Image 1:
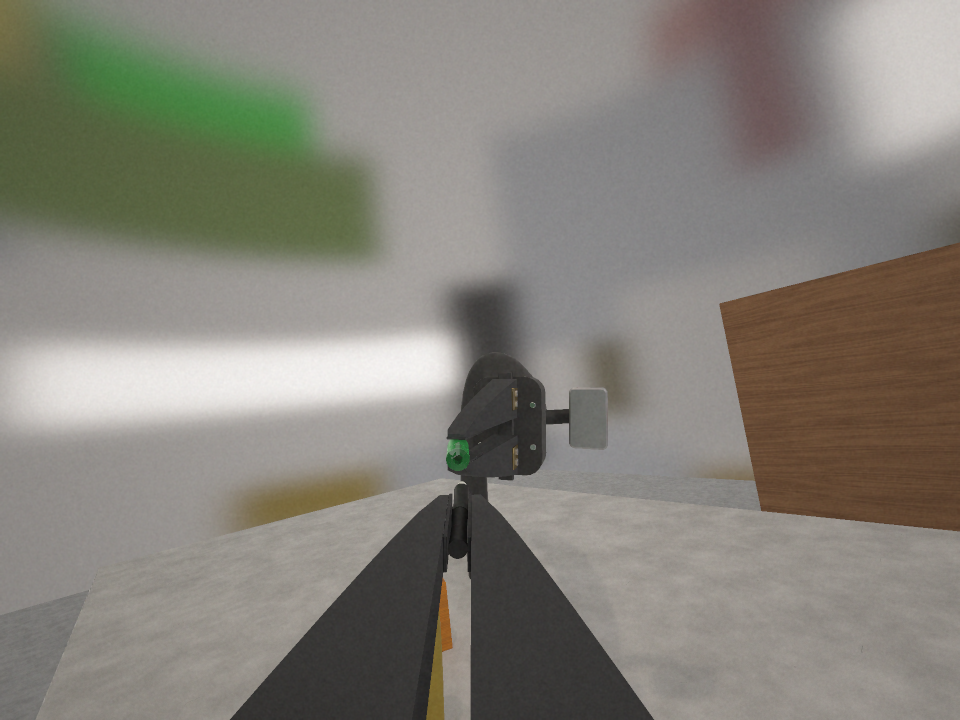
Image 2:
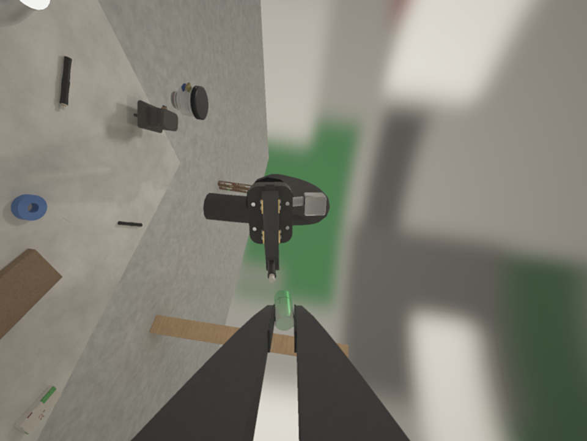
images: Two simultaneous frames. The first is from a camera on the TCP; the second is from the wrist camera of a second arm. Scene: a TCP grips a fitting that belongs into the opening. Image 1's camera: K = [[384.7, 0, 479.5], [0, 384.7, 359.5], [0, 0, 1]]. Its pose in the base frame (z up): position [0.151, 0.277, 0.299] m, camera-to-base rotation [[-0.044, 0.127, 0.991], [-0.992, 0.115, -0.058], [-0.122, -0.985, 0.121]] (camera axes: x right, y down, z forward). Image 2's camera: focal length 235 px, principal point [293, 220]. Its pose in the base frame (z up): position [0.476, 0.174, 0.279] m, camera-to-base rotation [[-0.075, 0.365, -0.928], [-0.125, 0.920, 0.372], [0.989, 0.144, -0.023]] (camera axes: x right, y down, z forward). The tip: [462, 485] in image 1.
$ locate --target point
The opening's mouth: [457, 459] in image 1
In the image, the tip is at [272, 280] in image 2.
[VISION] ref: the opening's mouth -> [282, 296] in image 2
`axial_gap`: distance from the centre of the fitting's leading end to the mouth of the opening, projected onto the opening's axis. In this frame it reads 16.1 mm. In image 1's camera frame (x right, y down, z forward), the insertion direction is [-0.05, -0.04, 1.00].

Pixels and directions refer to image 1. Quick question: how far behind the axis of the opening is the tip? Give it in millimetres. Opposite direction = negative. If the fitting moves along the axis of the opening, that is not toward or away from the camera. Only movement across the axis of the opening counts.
7.1
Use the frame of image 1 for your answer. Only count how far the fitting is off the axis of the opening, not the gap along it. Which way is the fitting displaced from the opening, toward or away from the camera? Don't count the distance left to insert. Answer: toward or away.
away
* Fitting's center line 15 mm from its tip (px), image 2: [271, 269]
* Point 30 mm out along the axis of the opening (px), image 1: [457, 481]
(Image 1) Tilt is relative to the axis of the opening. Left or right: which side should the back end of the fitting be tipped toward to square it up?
Right
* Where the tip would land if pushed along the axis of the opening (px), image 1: [461, 473]
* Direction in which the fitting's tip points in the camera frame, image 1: [-0.02, -0.05, 1.00]
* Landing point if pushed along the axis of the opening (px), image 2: [272, 294]
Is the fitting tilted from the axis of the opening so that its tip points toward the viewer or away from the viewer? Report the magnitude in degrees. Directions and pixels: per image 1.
Toward, 0.4°
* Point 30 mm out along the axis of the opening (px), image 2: [280, 271]
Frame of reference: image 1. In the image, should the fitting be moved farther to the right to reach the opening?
No
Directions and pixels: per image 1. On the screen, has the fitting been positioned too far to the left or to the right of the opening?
It has been positioned too far to the right.
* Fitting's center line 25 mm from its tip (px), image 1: [460, 510]
